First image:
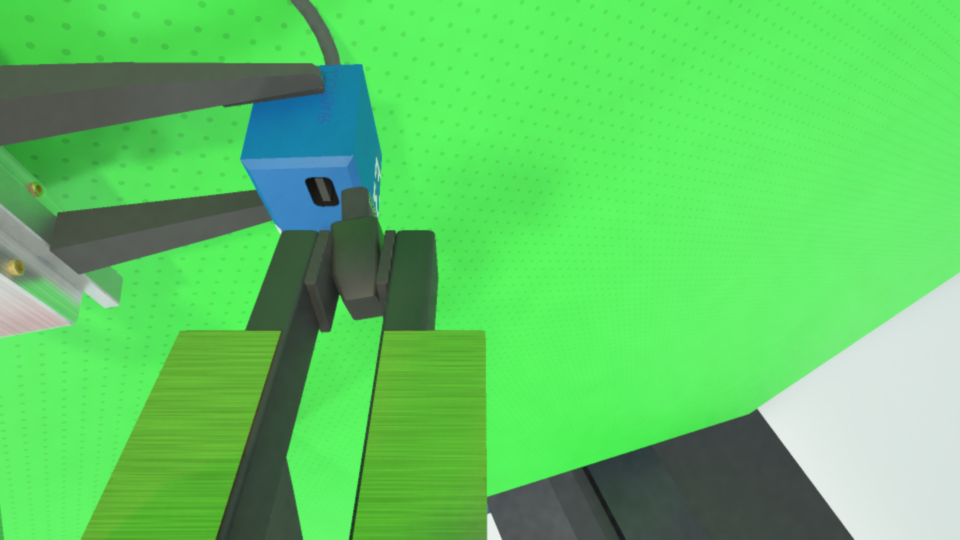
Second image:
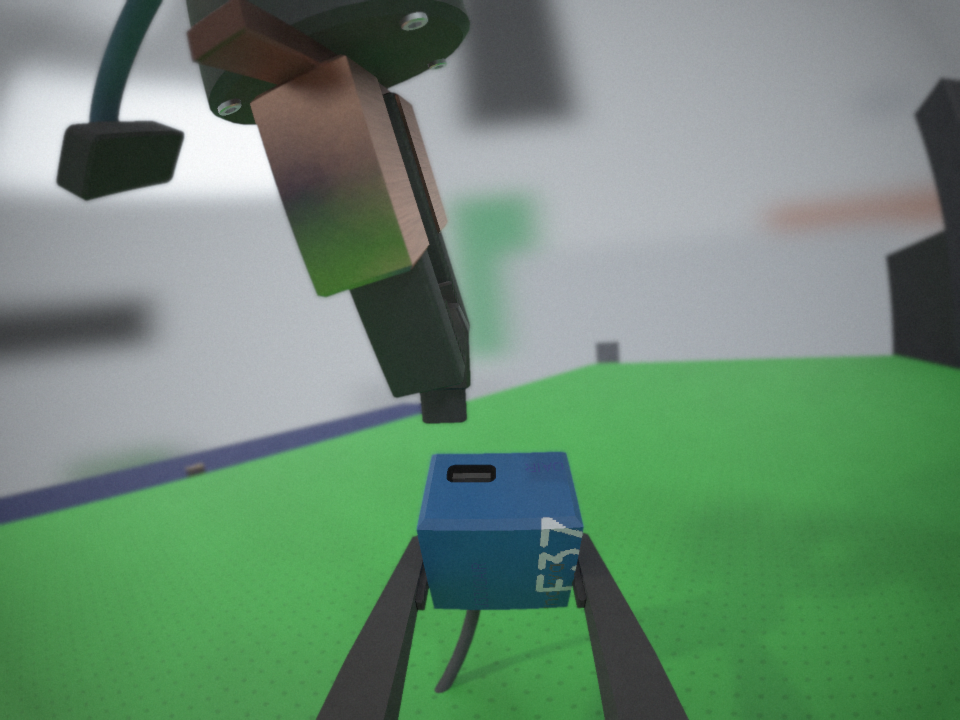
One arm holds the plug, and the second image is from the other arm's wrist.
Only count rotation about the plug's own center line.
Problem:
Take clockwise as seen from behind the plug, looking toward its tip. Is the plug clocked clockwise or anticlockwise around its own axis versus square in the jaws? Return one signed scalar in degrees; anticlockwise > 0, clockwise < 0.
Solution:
3.6

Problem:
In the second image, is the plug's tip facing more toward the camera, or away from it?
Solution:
Away

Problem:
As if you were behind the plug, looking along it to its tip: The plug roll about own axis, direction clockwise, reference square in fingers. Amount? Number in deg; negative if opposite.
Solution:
-3.6

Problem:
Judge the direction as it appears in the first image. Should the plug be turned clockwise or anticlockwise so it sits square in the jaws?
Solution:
Clockwise
